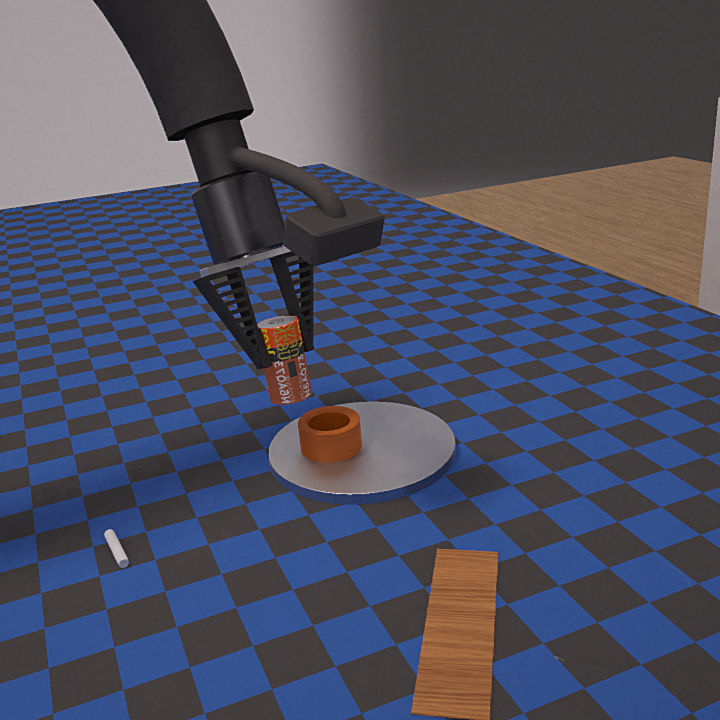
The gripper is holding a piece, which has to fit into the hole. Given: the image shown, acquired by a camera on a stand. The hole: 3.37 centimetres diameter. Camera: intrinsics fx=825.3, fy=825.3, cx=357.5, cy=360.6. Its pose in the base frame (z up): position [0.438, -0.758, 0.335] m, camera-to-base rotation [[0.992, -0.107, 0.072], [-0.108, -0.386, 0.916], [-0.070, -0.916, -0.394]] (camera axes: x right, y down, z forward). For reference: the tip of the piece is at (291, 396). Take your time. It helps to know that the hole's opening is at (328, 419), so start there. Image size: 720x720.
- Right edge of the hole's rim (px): (349, 417)
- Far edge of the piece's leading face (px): (291, 389)
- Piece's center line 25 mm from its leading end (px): (285, 366)
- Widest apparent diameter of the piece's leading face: 42 px
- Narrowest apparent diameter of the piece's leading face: 14 px
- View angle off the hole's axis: 62.9°
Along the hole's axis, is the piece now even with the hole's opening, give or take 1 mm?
No
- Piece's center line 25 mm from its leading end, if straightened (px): (287, 367)
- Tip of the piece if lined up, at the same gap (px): (325, 389)
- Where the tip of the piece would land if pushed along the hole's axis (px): (294, 427)
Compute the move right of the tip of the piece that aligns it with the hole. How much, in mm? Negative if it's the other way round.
+27.5
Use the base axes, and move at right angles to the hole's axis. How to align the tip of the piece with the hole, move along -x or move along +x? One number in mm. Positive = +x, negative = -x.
+27.6
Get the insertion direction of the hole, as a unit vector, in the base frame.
[0.00, 0.00, -1.00]
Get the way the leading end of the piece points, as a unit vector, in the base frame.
[0.08, -0.09, -0.99]
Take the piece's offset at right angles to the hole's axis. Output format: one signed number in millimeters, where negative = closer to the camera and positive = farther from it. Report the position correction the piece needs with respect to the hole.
6.5
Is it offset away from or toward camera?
Toward
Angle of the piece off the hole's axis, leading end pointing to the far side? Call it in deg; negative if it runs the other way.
-5.2
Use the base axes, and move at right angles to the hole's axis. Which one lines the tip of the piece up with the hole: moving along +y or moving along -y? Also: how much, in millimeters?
+y, 6.2 mm
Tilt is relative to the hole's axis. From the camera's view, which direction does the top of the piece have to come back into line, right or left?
Right
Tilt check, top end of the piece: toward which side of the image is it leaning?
Left
